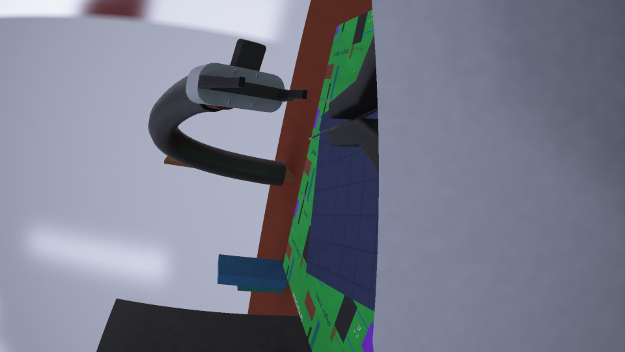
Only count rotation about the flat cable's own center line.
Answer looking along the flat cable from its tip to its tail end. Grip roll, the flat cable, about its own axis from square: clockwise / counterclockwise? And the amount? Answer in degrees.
clockwise, 29°
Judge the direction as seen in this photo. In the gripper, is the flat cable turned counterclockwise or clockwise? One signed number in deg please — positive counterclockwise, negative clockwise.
29
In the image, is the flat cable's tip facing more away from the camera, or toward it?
away
